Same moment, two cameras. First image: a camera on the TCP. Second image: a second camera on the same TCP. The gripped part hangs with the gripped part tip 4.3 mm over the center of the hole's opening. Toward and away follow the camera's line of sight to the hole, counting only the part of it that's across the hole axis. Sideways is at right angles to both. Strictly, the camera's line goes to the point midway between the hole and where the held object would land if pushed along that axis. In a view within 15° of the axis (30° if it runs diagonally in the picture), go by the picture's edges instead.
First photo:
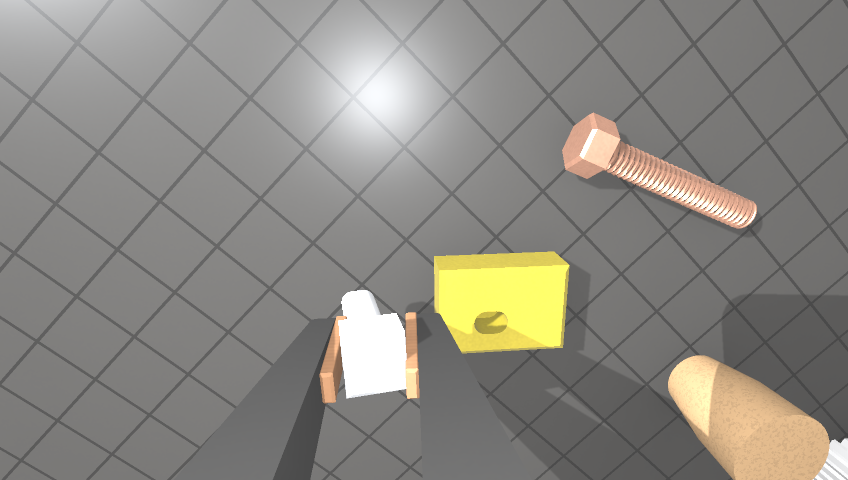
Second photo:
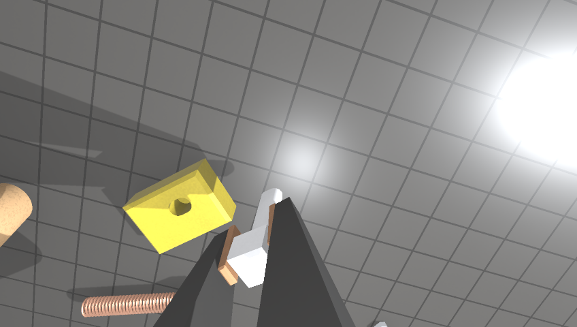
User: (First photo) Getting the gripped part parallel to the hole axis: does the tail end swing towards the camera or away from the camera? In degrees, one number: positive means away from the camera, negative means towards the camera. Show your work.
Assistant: Tip at [358, 301]
30 mm back along its center line: [374, 359]
If it were straight, that would be at [351, 372]
The difference has a component of 6.4 px towards the camera
At about 5.3 px/mm, that's 6.4 / 5.3 = 1.2 mm
Its tail end leans asin(1.2 / 30) = 2° that way, so its tip points away from the camera
=> 2
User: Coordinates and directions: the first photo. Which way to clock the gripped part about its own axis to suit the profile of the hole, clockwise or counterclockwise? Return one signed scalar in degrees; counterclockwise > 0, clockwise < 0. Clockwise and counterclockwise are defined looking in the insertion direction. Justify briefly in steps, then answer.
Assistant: Across its tip, its midline runs from [341, 303] to [374, 299]
Matched to the hole, that would run from [341, 302] to [374, 299]
So it's rolled about 2° counterclockwise
=> -2
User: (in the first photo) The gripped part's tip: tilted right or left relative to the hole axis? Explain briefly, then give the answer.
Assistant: Tip at [358, 301]
30 mm back along its center line: [374, 359]
If it were straight, that would be at [351, 372]
The difference has a component of 24.8 px right
At about 5.98 px/mm, that's 24.8 / 5.98 = 4.1 mm
Its tail end leans asin(4.1 / 30) = 8° that way, so its tip points left
=> Left
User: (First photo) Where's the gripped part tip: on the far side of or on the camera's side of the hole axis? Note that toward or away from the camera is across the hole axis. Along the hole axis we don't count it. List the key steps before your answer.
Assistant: The first photo: tip at [358, 301], hole at [491, 322]
The second photo: tip at [271, 195], hole at [180, 206]
Let g be the gap along the axis, d the offset away from the first photo's camera, and s the offset to the right in the first photo
s ≈ -29.3 mm
In the first photo it looks -17.3 mm out along the axis: 0.49 g + 0.85 d + 0.21 s = -17.3
In the second photo it looks -17.3 mm out along the axis: 0.56 g - 0.24 d + 0.8 s = -17.3
Solving: g = 4.3 mm, d = -15.6 mm
=> Camera's side
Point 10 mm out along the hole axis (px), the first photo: [501, 342]
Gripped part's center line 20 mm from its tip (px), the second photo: [262, 236]
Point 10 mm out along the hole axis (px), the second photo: [170, 222]
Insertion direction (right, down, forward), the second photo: [0.01, -0.37, 0.93]
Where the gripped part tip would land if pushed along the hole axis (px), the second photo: [272, 190]
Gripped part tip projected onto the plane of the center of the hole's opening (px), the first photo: [358, 293]
